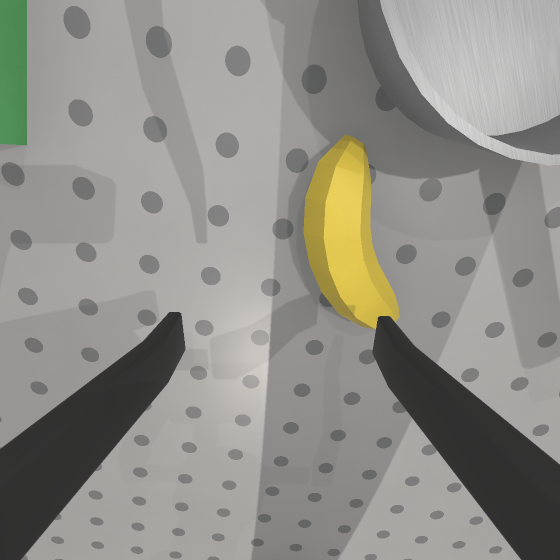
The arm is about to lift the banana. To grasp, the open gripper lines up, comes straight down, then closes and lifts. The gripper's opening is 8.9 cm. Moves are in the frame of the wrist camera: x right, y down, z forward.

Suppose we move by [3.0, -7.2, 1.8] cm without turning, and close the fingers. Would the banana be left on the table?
No.

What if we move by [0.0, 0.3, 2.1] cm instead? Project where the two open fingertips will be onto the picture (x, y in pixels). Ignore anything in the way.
[196, 331] and [362, 334]

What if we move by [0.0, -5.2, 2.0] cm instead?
[195, 226] and [363, 230]

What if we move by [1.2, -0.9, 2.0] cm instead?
[218, 308] and [385, 311]

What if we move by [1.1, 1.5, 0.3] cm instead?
[208, 361] and [395, 365]

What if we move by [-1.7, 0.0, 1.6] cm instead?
[160, 326] and [332, 329]

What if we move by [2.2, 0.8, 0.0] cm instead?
[231, 350] and [422, 353]

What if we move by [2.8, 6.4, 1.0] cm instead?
[245, 457] and [424, 460]

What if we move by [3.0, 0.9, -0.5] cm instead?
[246, 354] and [444, 358]
